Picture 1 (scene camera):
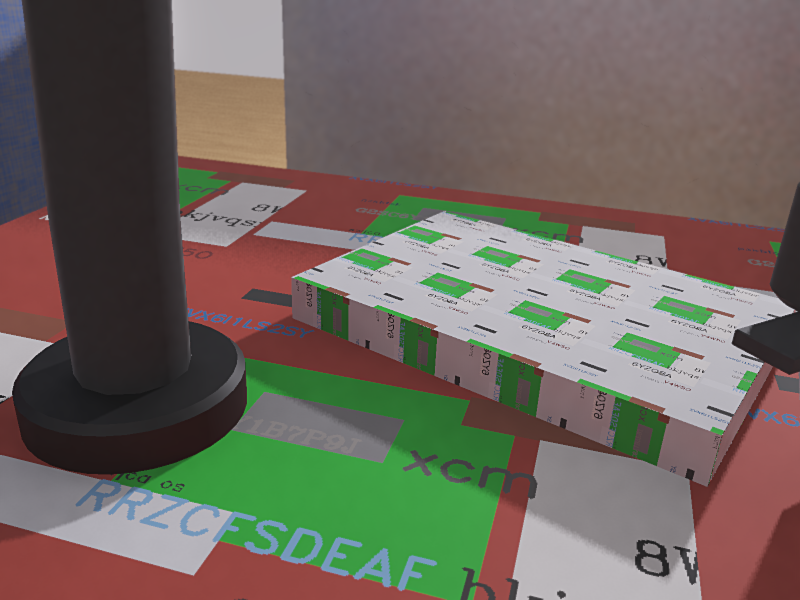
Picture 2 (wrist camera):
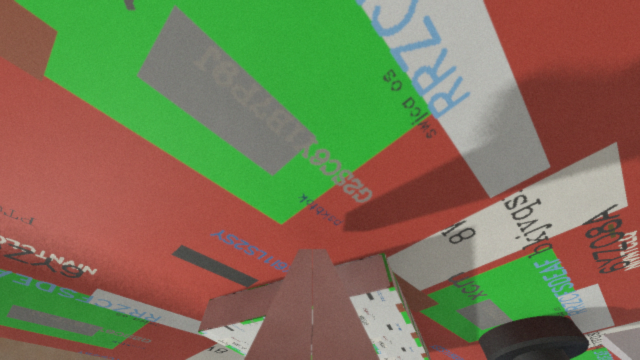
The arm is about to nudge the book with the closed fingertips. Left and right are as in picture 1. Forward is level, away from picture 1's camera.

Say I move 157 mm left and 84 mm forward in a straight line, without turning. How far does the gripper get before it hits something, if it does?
About 21 mm
